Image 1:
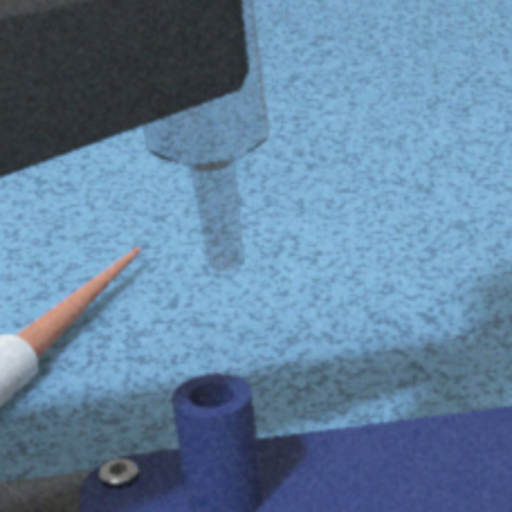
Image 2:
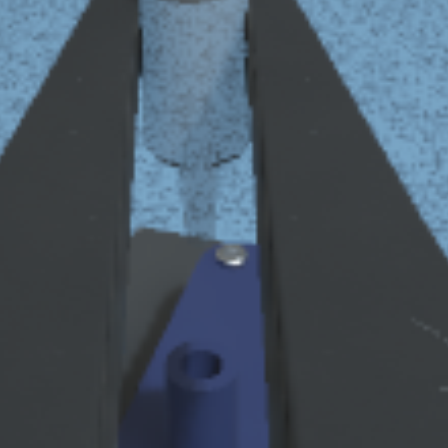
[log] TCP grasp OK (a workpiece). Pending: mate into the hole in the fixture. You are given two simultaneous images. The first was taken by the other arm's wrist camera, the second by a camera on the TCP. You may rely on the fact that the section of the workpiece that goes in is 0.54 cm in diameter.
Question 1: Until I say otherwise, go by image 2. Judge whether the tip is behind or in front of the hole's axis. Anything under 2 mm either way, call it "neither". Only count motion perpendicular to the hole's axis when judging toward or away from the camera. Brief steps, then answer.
Image 2: tip at [200, 237], hole at [201, 364]
Image 1: tip at [227, 263], hole at [211, 394]
Let g be the gap along the axis, d the offset away from image 2's camera, and s the offset to the right in image 2
s ≈ -0.2 mm
In image 2 it looks 16.4 mm out along the axis: 0.76 g + 0.65 d = 16.4
In image 1 it looks 4.1 mm across the axis (right is positive): 0.96 d + 0.28 s = 4.1
Solving: g = 17.9 mm, d = 4.3 mm
Answer: Behind
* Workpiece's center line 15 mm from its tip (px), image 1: [209, 147]
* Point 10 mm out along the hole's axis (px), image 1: [202, 328]
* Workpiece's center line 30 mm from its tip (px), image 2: [194, 49]
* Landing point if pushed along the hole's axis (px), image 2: [200, 343]
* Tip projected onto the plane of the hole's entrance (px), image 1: [242, 385]
